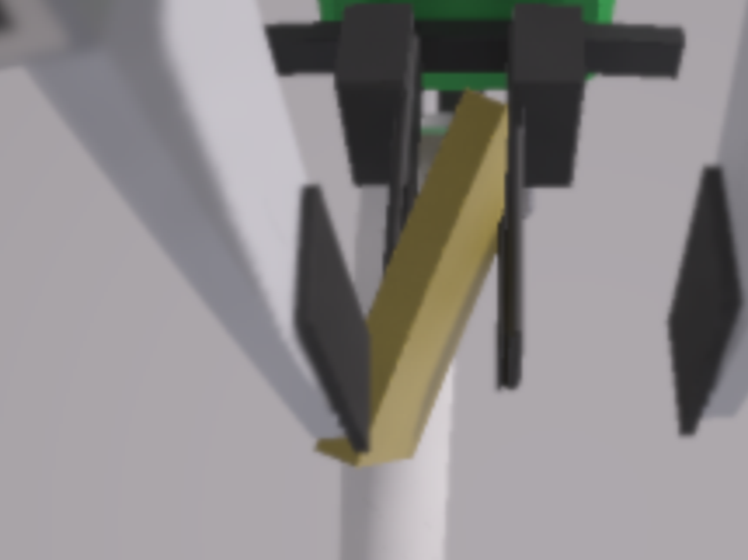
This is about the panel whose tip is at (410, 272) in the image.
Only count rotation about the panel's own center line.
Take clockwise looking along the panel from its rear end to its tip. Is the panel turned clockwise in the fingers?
No
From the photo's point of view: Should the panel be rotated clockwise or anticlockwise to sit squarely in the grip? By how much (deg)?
Anticlockwise, 21°
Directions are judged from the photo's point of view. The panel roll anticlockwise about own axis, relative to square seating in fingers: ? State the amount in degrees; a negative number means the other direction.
-21
